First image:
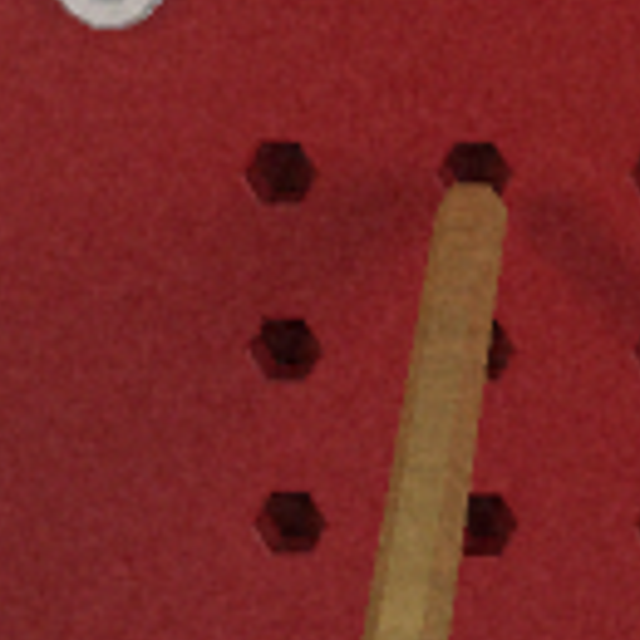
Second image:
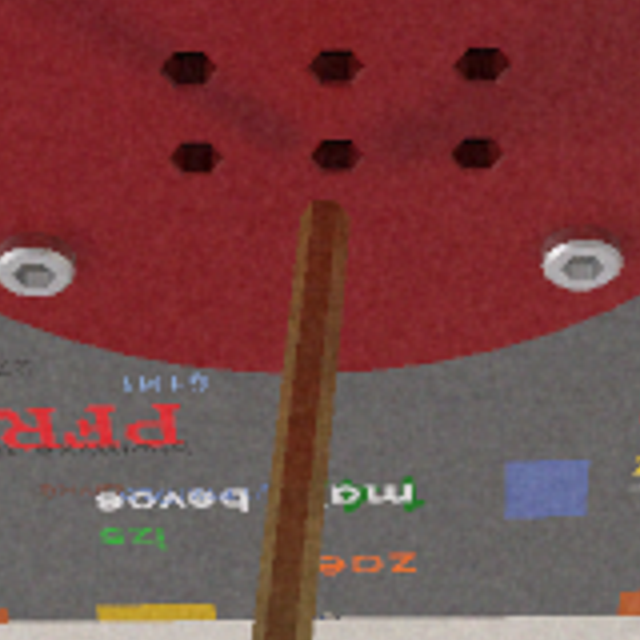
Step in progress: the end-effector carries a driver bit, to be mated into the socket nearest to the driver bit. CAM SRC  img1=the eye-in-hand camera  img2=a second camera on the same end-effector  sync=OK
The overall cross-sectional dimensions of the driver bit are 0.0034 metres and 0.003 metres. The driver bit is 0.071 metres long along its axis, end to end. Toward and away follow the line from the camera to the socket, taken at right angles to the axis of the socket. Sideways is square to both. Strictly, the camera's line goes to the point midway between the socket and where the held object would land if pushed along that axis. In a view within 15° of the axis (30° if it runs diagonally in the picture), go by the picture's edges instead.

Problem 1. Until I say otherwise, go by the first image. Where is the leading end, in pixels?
(472, 208)
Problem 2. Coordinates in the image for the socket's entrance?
(473, 175)
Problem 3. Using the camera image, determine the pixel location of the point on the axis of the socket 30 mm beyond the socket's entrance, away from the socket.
(352, 380)
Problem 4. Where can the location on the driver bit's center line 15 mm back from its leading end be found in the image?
(443, 392)
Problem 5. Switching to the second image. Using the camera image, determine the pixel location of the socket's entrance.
(336, 157)
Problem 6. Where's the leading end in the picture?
(325, 216)
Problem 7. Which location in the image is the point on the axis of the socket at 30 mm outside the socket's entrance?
(343, 527)
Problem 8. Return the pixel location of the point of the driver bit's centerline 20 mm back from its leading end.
(306, 403)
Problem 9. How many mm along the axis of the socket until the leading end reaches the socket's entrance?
5.3 mm
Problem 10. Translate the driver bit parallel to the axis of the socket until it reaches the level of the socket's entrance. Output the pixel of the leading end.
(324, 156)
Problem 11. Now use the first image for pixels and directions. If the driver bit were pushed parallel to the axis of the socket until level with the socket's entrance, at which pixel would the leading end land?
(489, 177)
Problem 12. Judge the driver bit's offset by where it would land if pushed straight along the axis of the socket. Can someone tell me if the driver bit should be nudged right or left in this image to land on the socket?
It should be nudged left.
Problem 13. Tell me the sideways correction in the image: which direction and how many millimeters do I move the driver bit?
Left, 0.8 mm
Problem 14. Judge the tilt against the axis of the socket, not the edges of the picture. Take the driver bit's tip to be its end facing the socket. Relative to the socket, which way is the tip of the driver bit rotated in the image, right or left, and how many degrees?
Left, 11 degrees
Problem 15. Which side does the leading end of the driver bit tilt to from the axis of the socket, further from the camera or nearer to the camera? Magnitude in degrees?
12° nearer
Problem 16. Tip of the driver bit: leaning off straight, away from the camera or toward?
Toward
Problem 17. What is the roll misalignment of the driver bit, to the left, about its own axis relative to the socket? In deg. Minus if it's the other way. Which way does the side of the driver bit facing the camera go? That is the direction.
0
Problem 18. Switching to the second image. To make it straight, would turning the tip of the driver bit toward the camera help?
Yes
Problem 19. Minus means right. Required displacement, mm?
-0.8 mm
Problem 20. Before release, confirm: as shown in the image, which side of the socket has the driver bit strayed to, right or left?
Left
